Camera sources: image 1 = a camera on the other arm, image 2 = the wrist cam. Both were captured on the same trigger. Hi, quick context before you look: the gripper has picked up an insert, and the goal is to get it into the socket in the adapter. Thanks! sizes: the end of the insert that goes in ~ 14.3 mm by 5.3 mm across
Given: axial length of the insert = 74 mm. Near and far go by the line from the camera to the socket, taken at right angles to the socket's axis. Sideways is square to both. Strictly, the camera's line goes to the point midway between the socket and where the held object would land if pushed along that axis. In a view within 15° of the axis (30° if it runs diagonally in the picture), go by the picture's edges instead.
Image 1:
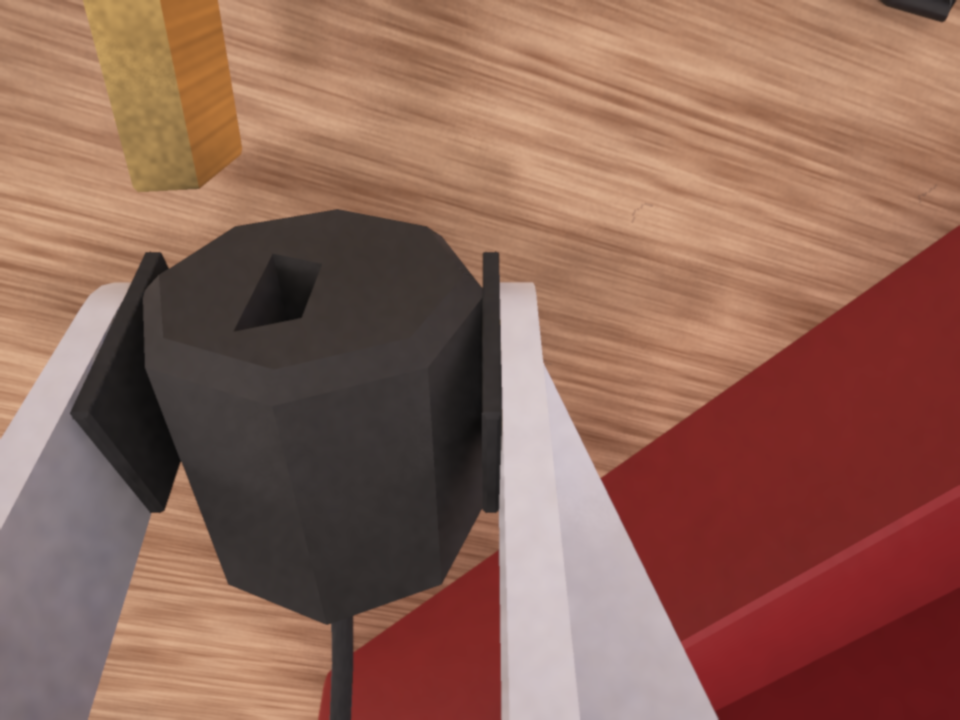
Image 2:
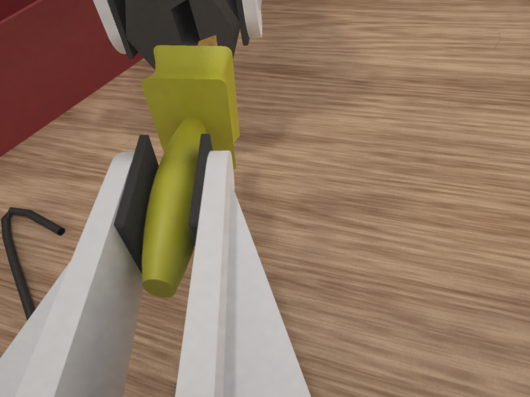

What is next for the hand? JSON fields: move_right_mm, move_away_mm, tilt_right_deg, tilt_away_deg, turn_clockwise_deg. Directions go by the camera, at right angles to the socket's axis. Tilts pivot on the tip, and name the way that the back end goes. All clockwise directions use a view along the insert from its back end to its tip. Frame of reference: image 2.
{"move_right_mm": -8.9, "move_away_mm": -0.6, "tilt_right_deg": 2, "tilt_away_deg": -2, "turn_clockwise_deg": -7}
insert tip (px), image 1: (197, 168)
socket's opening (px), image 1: (283, 289)
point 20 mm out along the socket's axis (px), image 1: (243, 94)
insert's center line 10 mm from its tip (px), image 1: (175, 63)
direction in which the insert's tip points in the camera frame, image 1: [-0.04, 0.81, 0.58]
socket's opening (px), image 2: (186, 25)
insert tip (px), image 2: (210, 55)
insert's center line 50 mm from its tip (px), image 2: (181, 187)
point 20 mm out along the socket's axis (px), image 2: (176, 61)
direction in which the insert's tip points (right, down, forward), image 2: [0.04, -0.81, 0.59]
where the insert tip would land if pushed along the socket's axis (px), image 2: (213, 36)
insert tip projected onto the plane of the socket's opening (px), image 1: (223, 267)

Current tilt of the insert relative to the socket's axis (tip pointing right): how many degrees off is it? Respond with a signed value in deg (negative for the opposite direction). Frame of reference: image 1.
-3

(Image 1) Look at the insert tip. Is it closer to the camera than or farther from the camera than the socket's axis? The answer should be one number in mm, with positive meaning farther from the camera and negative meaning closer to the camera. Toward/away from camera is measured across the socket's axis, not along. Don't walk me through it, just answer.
7.0

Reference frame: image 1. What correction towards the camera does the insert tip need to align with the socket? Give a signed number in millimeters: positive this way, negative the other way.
7.0

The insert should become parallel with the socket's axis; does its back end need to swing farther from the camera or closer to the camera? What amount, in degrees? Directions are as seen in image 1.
0°
